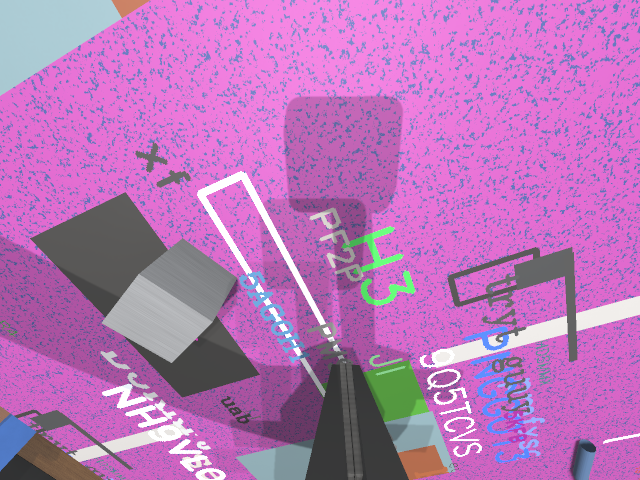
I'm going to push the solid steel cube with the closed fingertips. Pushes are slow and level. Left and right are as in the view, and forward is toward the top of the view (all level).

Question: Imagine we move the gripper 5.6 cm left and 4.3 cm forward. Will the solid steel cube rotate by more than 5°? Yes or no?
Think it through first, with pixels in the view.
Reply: The push goes from [344, 375] to [187, 287].
In the view, it goes mostly left.
The center of mass is at [177, 297]. Projected to the push's height, it's at [173, 302].
The push's line passes above the center of mass.
Pushing left, above the center of mass, turns it counterclockwise.
Answer: Yes

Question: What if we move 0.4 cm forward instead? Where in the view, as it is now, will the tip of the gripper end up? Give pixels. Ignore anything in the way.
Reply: [344, 368]

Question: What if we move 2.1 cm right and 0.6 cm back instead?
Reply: [392, 385]

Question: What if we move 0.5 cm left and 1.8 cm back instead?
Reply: [331, 403]
